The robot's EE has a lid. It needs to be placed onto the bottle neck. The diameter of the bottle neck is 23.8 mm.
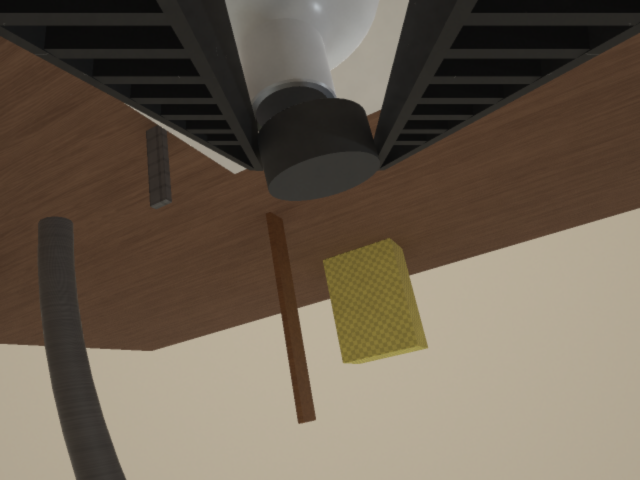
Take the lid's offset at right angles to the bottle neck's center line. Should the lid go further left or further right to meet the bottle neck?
left

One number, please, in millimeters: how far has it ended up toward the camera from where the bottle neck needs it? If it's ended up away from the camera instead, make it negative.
-2.9 mm

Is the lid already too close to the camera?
No

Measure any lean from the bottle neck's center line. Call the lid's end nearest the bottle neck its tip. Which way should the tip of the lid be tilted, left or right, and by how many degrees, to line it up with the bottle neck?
Right, 2.5 degrees

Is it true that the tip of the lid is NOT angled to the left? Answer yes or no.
no
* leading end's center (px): [311, 129]
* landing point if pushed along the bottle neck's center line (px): [308, 115]

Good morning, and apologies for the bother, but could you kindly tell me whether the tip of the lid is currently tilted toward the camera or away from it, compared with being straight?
Toward

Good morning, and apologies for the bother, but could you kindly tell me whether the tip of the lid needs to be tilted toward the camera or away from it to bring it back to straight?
Away
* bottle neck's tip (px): [293, 112]
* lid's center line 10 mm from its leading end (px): [320, 164]
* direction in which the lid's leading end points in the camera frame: [-0.23, -0.95, 0.22]
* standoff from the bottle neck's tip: 4.4 mm
